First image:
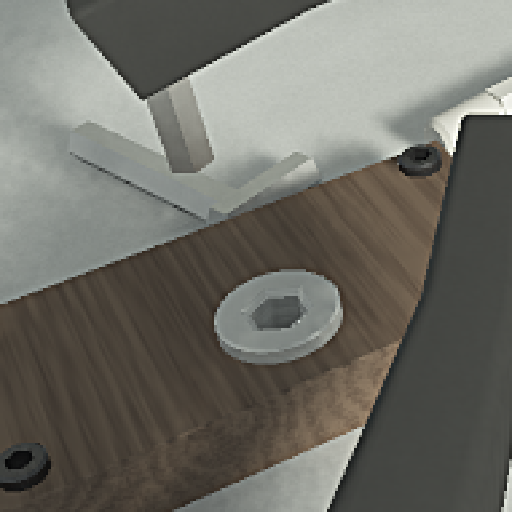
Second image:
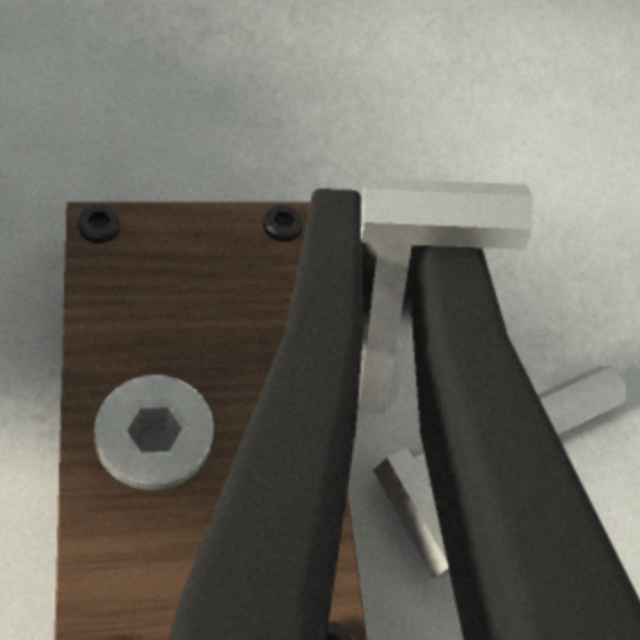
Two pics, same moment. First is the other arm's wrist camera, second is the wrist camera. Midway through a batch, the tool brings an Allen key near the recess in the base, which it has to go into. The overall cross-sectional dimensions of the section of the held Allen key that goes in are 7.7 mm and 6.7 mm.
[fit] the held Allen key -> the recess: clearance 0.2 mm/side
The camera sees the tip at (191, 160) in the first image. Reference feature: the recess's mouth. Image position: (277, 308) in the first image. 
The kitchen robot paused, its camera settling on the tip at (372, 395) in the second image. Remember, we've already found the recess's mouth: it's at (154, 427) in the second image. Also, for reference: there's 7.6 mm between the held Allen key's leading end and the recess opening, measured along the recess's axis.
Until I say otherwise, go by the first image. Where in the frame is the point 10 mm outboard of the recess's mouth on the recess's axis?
(263, 251)

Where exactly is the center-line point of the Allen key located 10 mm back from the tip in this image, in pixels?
(175, 110)

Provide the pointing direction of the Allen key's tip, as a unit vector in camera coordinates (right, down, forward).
[0.10, 0.75, 0.66]

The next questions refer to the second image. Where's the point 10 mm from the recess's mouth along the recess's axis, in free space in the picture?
(156, 397)

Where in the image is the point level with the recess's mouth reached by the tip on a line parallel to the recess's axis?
(362, 416)

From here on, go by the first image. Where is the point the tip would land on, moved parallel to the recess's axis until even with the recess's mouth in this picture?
(202, 200)

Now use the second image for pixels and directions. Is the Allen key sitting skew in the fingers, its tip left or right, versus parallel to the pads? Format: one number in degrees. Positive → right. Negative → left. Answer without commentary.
0

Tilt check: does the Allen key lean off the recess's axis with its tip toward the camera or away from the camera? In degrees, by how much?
toward, 1°

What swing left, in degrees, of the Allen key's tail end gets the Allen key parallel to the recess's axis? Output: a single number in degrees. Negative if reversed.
-8

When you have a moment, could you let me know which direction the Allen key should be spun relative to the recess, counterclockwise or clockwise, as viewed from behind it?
Counterclockwise

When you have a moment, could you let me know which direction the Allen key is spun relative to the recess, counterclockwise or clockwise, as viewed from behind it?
Clockwise

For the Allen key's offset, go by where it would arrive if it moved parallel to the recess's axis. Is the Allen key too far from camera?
Yes

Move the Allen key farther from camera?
No
